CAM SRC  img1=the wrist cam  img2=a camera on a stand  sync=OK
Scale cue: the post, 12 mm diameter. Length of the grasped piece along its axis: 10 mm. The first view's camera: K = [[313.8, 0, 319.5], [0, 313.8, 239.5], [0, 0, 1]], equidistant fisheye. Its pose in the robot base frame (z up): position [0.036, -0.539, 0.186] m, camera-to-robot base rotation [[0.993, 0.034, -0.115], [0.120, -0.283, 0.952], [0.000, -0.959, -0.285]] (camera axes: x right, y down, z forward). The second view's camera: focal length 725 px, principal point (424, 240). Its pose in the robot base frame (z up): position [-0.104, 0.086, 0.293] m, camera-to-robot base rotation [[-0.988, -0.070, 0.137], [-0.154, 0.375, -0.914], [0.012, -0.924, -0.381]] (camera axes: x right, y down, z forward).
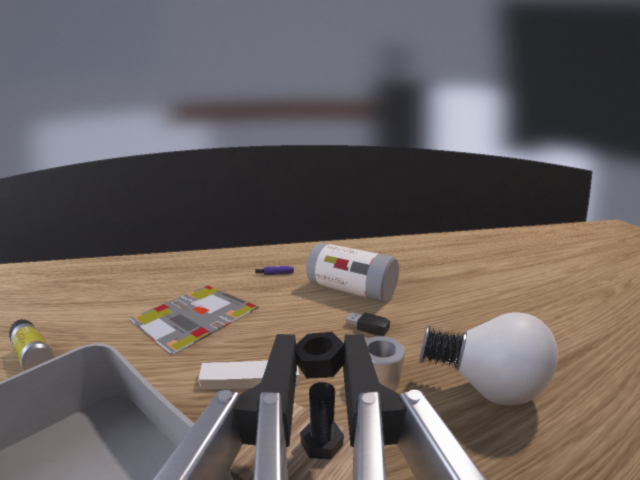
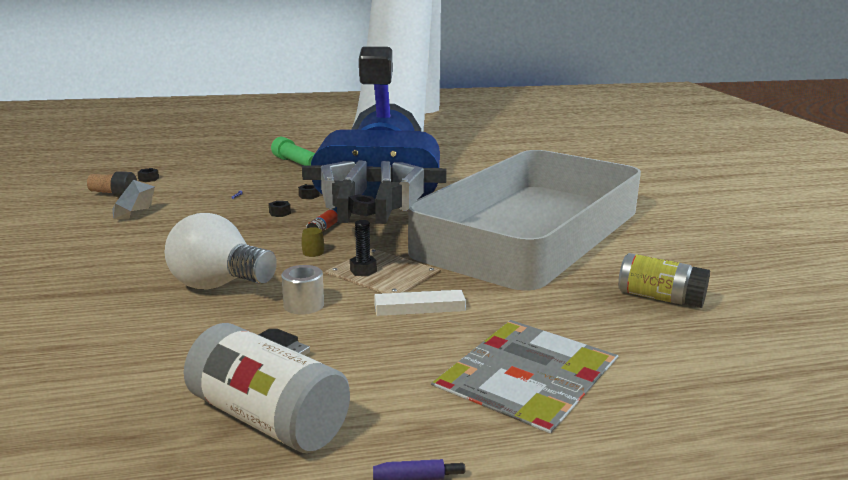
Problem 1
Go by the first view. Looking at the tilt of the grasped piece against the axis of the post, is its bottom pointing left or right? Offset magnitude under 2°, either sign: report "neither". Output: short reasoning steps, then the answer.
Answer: Bottom at (321, 363)
10 mm back along its center line: (318, 346)
If it were straight, that would be at (321, 345)
The difference has a component of 3.5 px left
At about 2.39 px/mm, that's 3.5 / 2.39 = 1.5 mm
Its back end leans asin(1.5 / 10) = 9° that way, so its bottom points right
=> right
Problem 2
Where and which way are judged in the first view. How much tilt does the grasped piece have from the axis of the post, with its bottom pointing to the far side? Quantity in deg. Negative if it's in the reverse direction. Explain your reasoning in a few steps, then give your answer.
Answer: Bottom at (321, 363)
10 mm back along its center line: (318, 346)
If it were straight, that would be at (321, 345)
The difference has a component of 0.4 px to the near side
At about 1.37 px/mm, that's 0.4 / 1.37 = 0.3 mm
Its back end leans asin(0.3 / 10) = 2° that way, so its bottom points to the far side
=> 2
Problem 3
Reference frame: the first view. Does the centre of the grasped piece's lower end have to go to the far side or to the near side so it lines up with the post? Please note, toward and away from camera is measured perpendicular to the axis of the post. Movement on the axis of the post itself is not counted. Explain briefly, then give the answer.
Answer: The first view: bottom at (321, 363), post at (322, 389)
The second view: bottom at (361, 211), post at (362, 222)
Let g be the gap along the axis, d the offset away from the first view's camera, and s the offset to the right in the first view
s ≈ -0.3 mm
In the first view it looks 11.6 mm out along the axis: 0.72 g + 0.69 d = 11.6
In the second view it looks 8.5 mm out along the axis: 0.93 g - 0.36 d + 0.05 s = 8.5
Solving: g = 11.2 mm, d = 5.2 mm
=> near side
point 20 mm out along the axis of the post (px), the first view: (322, 355)
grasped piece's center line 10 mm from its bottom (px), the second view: (363, 199)
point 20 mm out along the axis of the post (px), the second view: (361, 198)
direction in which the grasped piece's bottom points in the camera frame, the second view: [-0.16, 0.92, 0.36]
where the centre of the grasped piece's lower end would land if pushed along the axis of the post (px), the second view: (361, 224)
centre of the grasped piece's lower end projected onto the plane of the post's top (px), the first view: (321, 382)
